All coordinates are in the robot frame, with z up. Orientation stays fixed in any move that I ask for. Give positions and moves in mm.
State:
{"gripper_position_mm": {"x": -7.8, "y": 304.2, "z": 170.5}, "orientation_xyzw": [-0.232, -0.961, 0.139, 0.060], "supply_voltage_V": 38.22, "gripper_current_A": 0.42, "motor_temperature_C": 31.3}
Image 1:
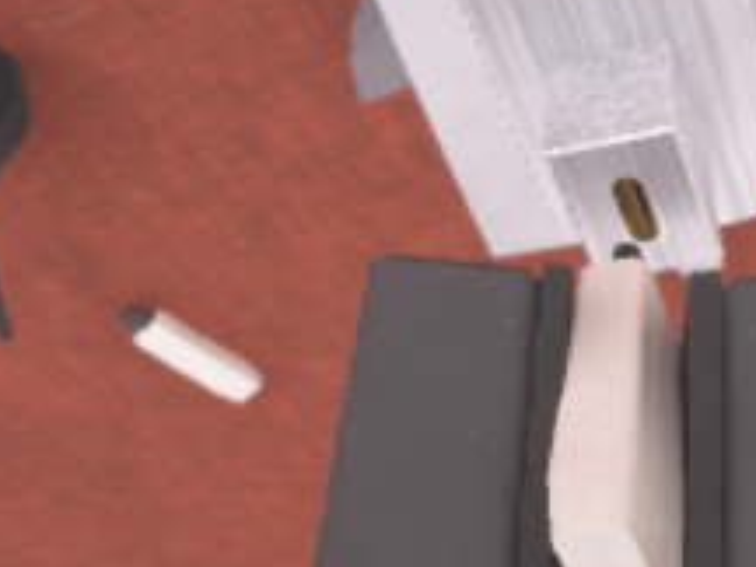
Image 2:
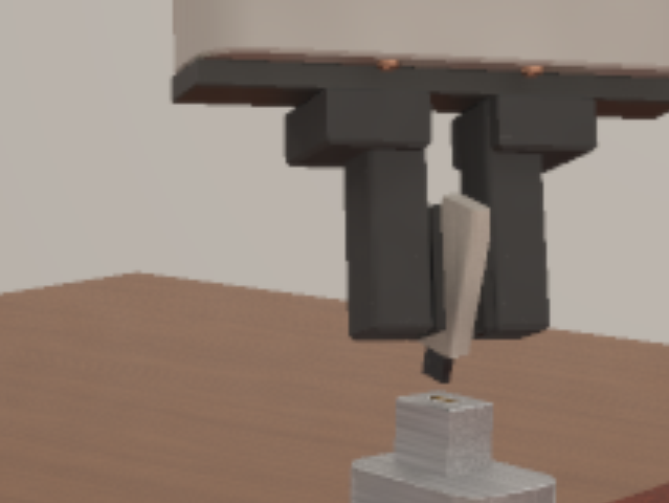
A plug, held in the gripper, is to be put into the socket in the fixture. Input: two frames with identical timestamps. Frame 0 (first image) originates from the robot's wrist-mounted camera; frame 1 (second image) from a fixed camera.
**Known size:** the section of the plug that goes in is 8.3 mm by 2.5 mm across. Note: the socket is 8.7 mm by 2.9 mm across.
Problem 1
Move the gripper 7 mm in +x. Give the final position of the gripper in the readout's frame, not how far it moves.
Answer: {"x": -0.8, "y": 304.2, "z": 170.5}
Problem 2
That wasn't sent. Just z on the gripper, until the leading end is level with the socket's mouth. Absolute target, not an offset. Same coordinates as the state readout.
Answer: {"x": -7.8, "y": 304.2, "z": 166.7}
